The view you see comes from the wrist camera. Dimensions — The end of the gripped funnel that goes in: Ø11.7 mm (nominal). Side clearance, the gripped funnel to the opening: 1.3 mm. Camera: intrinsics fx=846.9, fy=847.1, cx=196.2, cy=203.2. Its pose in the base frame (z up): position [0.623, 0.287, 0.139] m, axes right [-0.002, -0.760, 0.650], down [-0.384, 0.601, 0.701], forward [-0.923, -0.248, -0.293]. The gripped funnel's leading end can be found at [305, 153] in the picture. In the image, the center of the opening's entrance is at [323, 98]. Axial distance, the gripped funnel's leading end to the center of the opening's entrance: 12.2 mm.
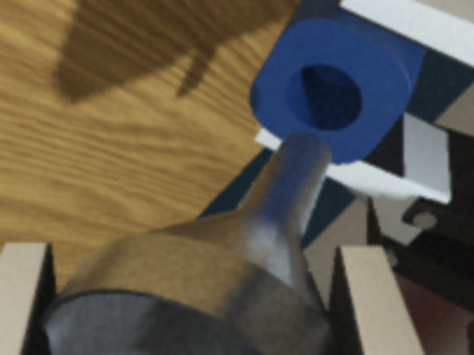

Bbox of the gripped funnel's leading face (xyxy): [280, 131, 331, 174]
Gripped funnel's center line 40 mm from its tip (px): [223, 312]
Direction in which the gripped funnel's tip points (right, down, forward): [0.38, -0.61, 0.69]
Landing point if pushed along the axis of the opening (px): [322, 115]
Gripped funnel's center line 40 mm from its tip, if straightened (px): [233, 315]
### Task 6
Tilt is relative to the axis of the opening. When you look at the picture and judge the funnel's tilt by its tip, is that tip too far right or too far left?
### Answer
The tip is too far right.
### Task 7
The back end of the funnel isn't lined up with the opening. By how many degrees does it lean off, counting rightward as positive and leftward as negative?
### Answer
-2°
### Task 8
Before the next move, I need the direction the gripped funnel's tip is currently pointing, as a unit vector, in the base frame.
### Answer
[-0.41, -0.83, -0.38]
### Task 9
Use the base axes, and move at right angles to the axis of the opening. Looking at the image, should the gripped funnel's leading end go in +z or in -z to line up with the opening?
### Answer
-z
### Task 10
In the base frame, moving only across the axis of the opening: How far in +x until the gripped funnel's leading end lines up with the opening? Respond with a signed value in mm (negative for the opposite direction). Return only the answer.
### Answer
3.3
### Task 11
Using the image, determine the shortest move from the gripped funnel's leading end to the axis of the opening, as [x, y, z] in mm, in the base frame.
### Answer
[3.3, -1.0, -1.4]
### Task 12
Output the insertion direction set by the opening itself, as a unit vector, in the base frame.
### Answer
[-0.41, -0.81, -0.41]
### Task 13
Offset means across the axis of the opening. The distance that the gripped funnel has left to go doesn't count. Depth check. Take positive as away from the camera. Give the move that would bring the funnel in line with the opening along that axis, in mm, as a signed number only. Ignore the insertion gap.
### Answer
-3.6
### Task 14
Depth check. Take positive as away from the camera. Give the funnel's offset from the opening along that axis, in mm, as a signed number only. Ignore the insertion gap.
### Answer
+3.6
